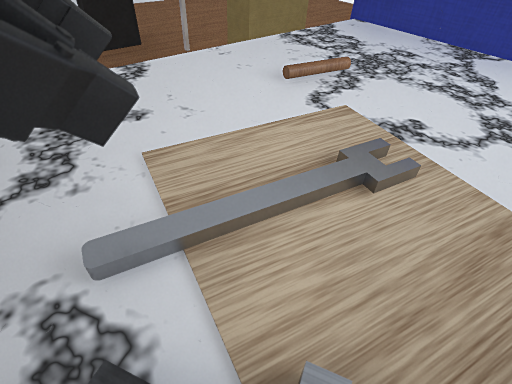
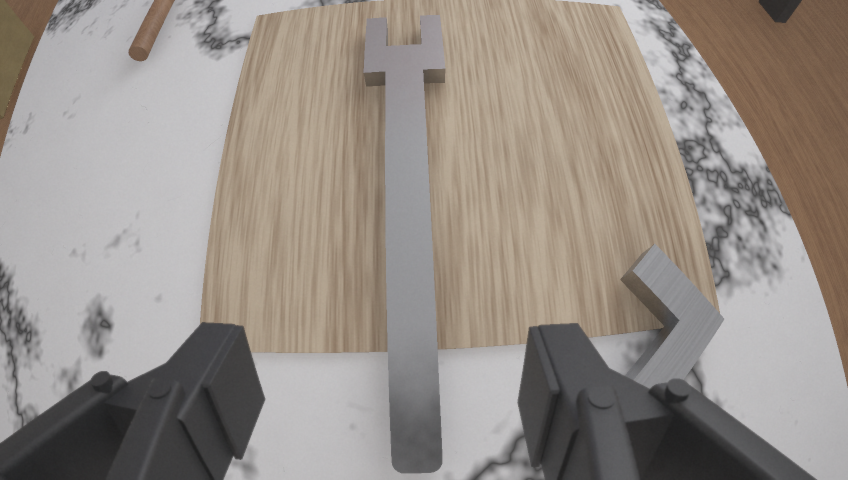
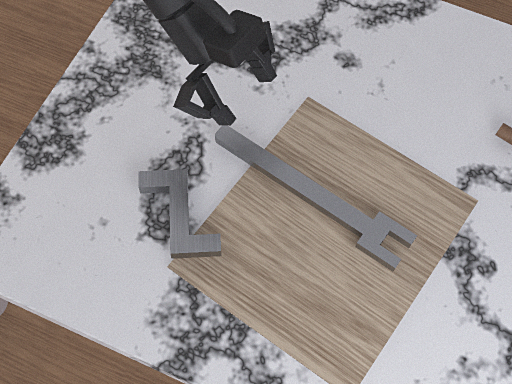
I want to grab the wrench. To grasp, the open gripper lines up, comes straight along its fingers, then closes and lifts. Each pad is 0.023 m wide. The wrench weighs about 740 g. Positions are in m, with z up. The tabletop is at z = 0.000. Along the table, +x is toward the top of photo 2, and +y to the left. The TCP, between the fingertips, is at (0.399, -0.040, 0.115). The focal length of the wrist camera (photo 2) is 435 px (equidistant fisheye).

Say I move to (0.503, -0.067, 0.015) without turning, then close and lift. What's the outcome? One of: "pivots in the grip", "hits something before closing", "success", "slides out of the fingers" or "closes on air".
hits something before closing
